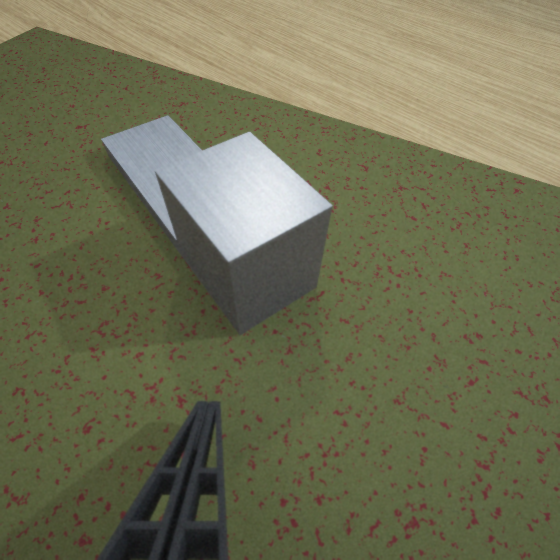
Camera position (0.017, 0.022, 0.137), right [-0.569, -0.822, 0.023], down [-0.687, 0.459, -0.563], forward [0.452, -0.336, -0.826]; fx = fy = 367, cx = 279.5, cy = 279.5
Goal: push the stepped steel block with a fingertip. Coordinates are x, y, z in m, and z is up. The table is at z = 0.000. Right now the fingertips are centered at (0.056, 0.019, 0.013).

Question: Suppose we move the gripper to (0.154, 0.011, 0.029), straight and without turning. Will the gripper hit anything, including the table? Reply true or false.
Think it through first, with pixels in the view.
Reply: Path of the gripper's tip: (209, 406) to (109, 188)
Height above the table: 0.013 m to 0.029 m
Nothing is in the way.
Answer: false

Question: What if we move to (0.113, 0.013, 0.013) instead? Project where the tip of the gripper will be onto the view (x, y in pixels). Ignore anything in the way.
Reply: (157, 279)

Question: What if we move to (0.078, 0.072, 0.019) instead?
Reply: (9, 441)
